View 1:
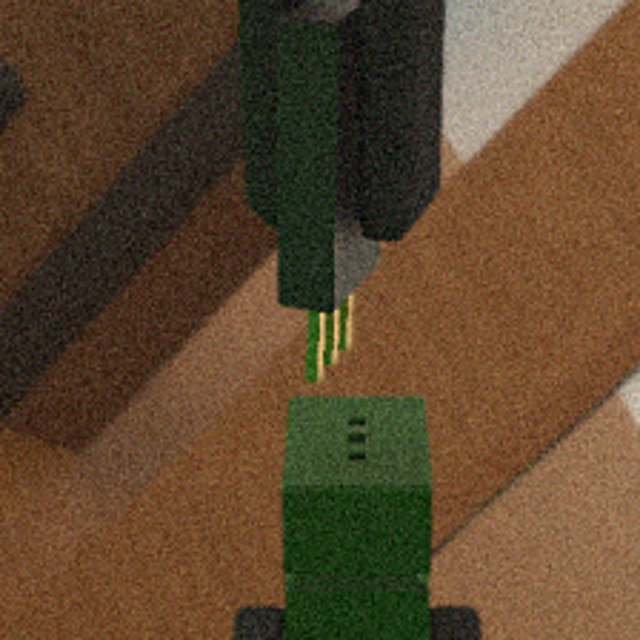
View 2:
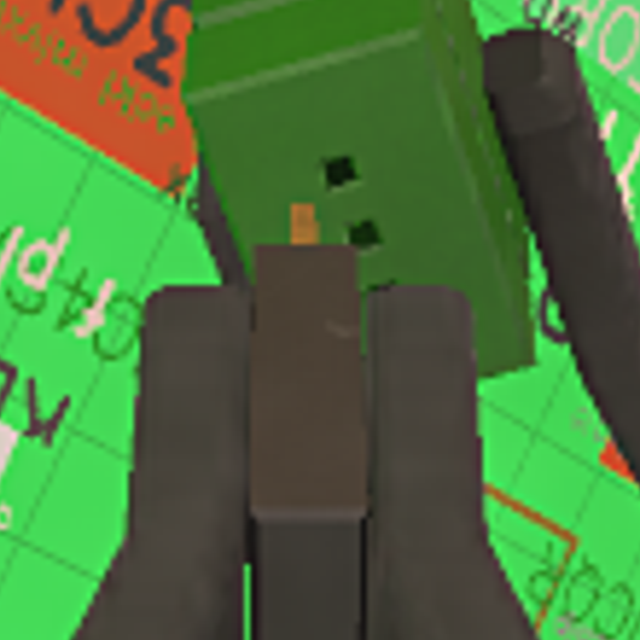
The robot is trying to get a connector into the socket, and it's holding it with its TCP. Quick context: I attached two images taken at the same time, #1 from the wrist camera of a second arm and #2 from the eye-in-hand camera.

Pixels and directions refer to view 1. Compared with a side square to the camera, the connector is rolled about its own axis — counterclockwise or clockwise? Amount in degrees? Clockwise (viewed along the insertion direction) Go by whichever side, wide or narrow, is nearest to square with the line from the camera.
clockwise, 19°

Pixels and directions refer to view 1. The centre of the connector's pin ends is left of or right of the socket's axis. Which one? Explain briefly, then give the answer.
Leading end at (329, 363), socket at (357, 438)
Gap along the axis ≈ 5.9 mm
Pushed straight in, it lands at (329, 430)
Its miss has a component of 27.4 px left
Scale that way ≈ 12.19 px/mm
Offset = 27.4 / 12.19 = 2.2 mm
Final answer: left

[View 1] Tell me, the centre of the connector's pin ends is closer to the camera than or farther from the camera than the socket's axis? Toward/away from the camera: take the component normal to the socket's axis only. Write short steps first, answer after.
View 1: leading end at (329, 363), socket at (357, 438)
View 2: leading end at (303, 282), socket at (362, 237)
Let g be the gap along the axis, d the offset away from view 1's camera, and s the offset to the right in view 1
s ≈ -2.2 mm
In view 1 it looks 6.0 mm out along the axis: 0.92 g + 0.4 d = 6.0
In view 2 it looks 2.1 mm out along the axis: 0.47 g - 0.84 d - 0.29 s = 2.1
Solving: g = 5.9 mm, d = 1.5 mm
Final answer: farther

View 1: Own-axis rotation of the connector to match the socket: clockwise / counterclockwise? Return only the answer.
counterclockwise

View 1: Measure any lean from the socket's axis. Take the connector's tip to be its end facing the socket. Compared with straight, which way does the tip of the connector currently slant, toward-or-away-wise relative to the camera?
Away from the camera

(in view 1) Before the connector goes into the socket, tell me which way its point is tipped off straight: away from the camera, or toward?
Away

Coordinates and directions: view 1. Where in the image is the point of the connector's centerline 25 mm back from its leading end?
(334, 41)

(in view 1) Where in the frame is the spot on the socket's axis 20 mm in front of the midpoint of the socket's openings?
(357, 193)

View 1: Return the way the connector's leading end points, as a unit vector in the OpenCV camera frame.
[-0.02, 0.84, 0.54]

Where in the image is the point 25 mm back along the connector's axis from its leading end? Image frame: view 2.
(308, 598)

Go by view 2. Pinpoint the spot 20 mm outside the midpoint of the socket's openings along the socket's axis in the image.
(357, 460)

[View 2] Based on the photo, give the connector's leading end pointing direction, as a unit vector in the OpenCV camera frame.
[-0.02, -0.53, 0.85]

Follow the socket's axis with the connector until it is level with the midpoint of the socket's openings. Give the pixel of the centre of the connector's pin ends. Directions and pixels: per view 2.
(306, 222)
